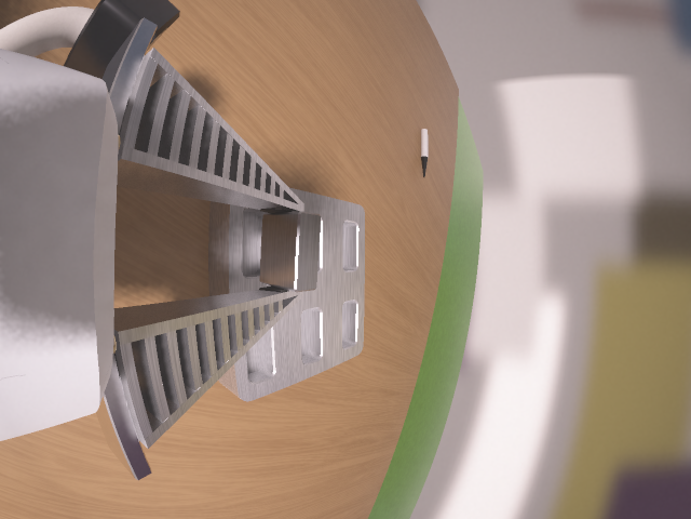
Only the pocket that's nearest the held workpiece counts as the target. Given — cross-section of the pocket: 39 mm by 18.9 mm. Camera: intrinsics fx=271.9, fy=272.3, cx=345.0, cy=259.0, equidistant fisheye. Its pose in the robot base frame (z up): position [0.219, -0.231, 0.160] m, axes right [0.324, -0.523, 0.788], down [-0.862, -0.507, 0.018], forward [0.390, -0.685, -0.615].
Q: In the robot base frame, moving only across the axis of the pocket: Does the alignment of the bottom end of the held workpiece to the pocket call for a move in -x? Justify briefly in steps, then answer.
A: Move down in the image ≈ -3.5 mm, along [-0.83, -0.56, 0.00]
Move away from the camera ≈ 6.5 mm, along [0.56, -0.83, 0.00]
x: -3.5 × -0.83 + 6.5 × 0.56 = 6.5 mm
Final answer: no

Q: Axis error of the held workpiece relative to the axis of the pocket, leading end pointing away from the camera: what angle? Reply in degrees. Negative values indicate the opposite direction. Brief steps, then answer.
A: If it were straight, the held workpiece would be seen about 36° from end-on
It's seen about 37° from end-on
Its tail end leans 37 - 36 = 1° away from the camera, so its leading end points towards the camera
Final answer: -1

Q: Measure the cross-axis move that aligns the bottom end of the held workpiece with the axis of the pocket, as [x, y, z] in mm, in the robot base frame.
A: [6.6, -3.4, 0.0]

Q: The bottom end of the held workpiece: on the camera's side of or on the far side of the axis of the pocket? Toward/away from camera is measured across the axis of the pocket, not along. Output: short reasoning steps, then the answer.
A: Leading end at (271, 248), pocket at (257, 242)
Gap along the axis ≈ 22.2 mm
Pushed straight in, it lands at (248, 249)
Its miss has a component of 9.6 px towards the camera
Scale that way ≈ 1.47 px/mm
Offset = 9.6 / 1.47 = 6.5 mm
Final answer: camera's side

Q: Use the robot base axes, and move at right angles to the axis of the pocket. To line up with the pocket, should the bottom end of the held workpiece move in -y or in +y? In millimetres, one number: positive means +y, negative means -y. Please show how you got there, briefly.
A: Move down in the image ≈ -3.5 mm, along [-0.83, -0.56, 0.00]
Move away from the camera ≈ 6.5 mm, along [0.56, -0.83, 0.00]
y: -3.5 × -0.56 + 6.5 × -0.83 = -3.4 mm
Final answer: -3.4

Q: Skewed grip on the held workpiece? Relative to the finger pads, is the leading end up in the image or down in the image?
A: up

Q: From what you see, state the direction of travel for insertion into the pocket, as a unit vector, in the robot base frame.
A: [0.00, 0.00, -1.00]

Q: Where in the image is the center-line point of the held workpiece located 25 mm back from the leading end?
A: (306, 251)

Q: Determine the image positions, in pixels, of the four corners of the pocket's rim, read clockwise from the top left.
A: (244, 206), (271, 210), (270, 275), (243, 277)

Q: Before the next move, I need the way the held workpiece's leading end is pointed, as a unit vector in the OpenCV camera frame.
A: [-0.79, -0.09, 0.61]

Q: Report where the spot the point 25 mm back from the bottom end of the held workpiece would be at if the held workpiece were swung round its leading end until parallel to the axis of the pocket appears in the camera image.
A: (305, 248)
